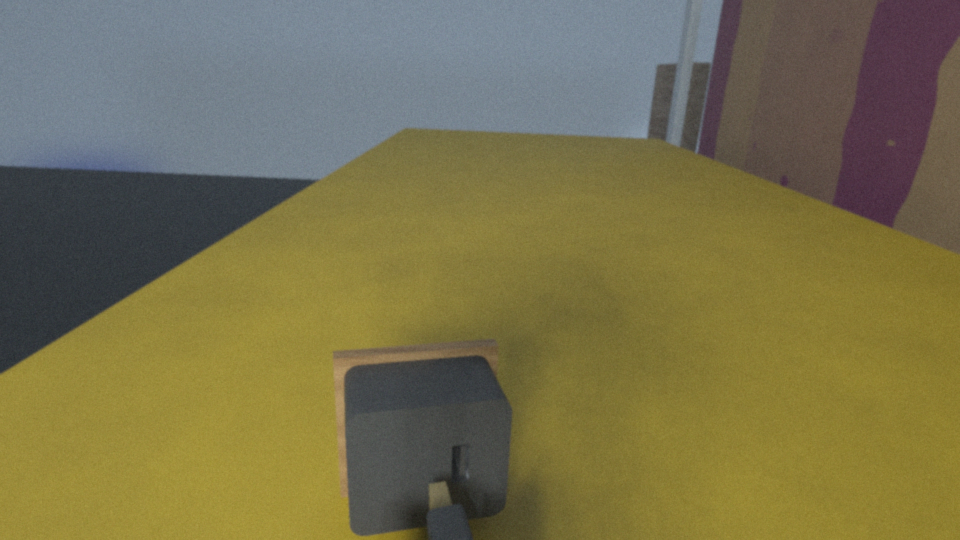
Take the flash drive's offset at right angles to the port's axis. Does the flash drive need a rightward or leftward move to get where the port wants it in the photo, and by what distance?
Rightward, 8.3 mm
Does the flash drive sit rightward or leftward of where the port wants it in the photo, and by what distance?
Leftward, 8.3 mm
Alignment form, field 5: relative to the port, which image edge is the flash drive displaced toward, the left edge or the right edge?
Left edge
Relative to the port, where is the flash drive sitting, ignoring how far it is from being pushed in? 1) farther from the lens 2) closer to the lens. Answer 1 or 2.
1
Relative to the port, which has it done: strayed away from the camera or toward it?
away
